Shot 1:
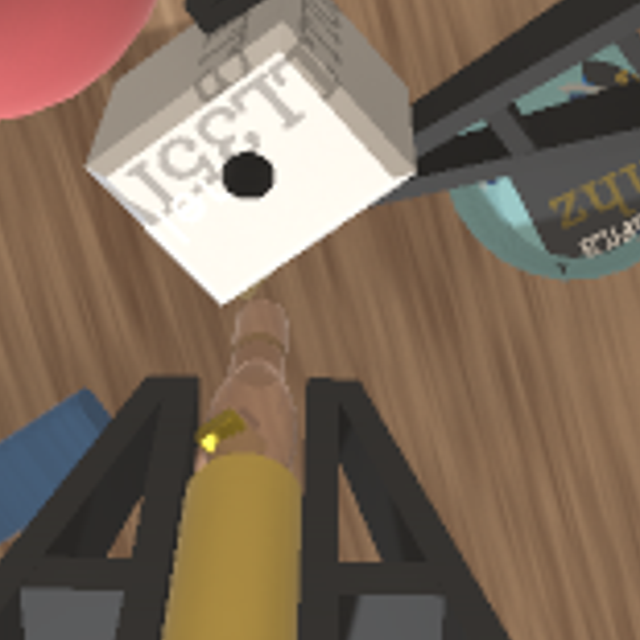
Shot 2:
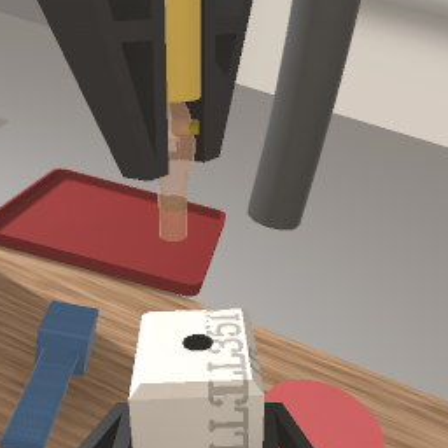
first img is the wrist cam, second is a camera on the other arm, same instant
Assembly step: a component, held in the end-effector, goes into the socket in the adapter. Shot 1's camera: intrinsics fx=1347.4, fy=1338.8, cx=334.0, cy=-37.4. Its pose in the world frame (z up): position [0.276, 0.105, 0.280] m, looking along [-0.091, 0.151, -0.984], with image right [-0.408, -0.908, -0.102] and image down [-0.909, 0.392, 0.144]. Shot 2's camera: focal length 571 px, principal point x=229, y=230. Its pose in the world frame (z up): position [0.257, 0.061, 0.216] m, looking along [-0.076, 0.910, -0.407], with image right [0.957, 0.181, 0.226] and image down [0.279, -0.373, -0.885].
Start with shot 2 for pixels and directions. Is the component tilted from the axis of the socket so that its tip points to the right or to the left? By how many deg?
left, 2 degrees
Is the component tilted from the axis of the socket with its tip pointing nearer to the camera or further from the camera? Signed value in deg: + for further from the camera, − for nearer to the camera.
1
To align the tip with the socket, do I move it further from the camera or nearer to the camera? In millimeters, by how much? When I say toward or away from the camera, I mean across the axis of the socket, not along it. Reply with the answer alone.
further, 0.3 mm
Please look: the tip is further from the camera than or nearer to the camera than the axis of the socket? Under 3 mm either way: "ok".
ok
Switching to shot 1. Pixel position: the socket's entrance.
x=248, y=176
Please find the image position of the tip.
x=262, y=321
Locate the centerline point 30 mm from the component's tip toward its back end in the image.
x=233, y=606
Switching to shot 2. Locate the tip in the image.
x=173, y=236
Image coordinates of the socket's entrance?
x=197, y=342
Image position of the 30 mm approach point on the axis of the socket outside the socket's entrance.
x=193, y=167
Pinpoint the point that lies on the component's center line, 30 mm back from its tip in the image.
x=170, y=27
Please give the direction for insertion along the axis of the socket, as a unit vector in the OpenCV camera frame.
[0.00, 0.93, 0.38]
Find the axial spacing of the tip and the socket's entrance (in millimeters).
19.4 mm
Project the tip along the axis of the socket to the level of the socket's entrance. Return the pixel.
x=177, y=344
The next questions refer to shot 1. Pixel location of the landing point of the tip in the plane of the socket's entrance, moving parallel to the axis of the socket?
x=273, y=197
